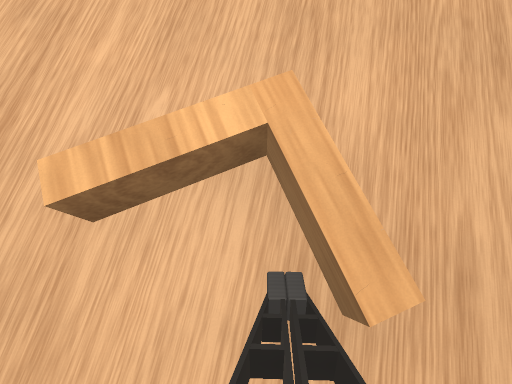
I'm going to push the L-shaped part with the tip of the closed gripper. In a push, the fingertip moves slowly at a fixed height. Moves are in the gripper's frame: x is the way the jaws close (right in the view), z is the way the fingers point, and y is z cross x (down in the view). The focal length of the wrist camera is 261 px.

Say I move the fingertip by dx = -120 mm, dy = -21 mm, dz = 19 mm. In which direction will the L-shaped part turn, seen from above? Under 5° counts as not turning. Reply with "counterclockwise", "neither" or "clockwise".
neither

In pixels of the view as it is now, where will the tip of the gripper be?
[38, 215]
